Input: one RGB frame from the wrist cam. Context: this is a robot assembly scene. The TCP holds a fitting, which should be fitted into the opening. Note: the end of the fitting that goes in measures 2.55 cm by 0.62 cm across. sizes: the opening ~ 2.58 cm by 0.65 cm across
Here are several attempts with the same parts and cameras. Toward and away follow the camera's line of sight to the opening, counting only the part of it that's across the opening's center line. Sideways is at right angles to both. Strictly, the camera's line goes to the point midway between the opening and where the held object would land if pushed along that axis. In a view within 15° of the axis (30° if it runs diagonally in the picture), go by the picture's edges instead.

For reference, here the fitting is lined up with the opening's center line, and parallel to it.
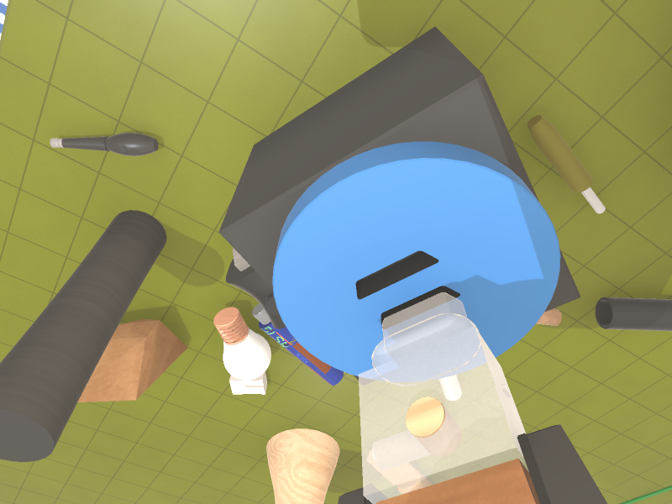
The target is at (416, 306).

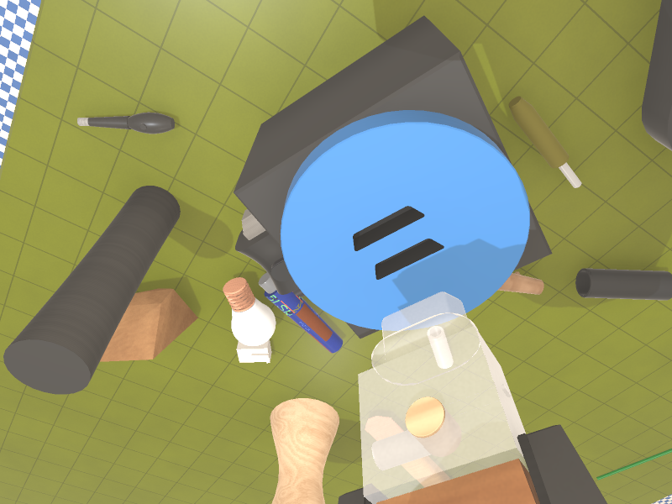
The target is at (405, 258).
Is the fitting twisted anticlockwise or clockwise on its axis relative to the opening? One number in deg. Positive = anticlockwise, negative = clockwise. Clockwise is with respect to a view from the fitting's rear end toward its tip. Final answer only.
0
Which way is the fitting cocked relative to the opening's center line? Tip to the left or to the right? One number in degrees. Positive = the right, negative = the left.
0

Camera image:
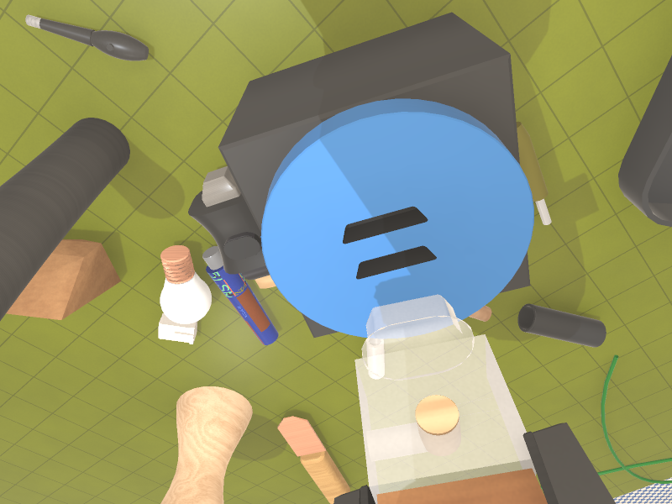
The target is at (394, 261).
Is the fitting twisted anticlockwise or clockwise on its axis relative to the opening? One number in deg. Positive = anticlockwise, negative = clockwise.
-5
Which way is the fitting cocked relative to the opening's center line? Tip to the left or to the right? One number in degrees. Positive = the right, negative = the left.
-2

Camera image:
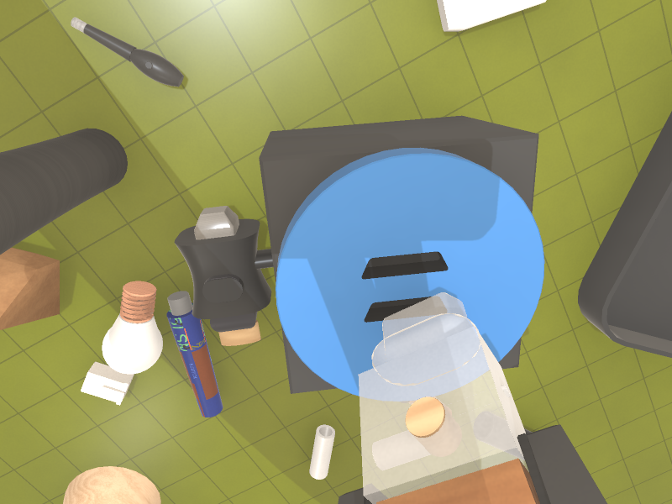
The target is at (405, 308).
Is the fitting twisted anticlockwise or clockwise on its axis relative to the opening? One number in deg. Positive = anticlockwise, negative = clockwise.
29
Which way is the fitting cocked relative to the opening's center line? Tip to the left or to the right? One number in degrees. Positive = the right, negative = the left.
11

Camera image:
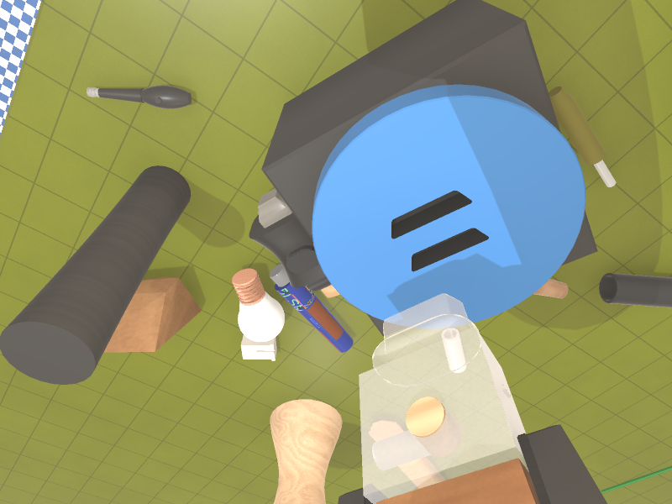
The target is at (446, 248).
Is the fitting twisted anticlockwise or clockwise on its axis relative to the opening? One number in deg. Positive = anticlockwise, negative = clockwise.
3
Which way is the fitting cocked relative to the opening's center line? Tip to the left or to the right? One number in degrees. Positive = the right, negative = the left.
0

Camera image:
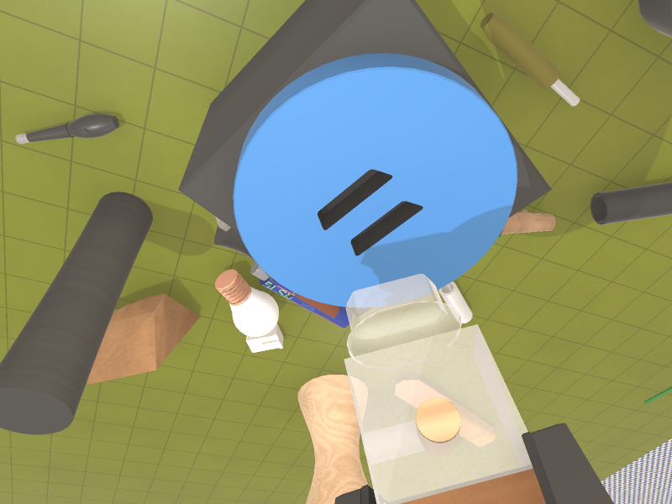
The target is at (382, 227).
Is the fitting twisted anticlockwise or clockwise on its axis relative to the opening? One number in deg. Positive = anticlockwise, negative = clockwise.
-32
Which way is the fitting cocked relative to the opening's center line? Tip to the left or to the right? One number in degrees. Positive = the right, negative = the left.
-5

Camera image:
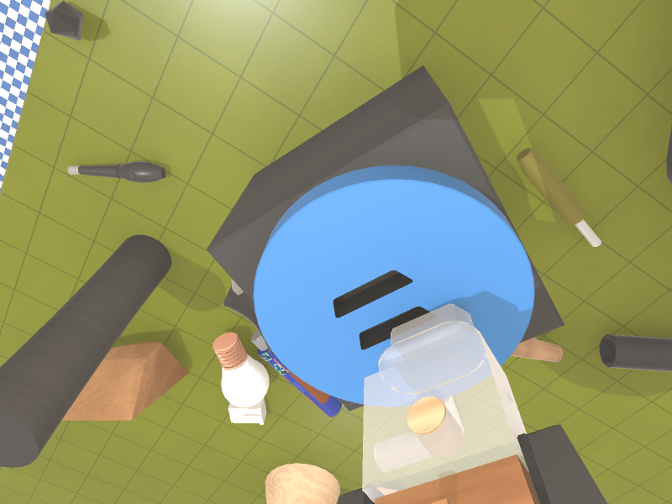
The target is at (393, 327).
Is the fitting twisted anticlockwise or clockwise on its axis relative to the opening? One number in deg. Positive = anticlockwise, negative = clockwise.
-1
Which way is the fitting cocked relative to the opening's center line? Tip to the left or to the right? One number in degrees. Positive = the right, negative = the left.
0

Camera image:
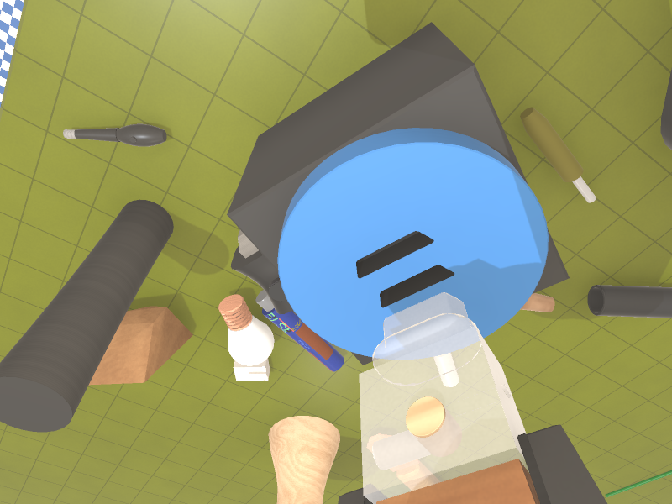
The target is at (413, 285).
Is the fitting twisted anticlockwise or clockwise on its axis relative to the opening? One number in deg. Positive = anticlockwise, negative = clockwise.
0
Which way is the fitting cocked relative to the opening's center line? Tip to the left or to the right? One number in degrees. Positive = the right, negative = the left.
0
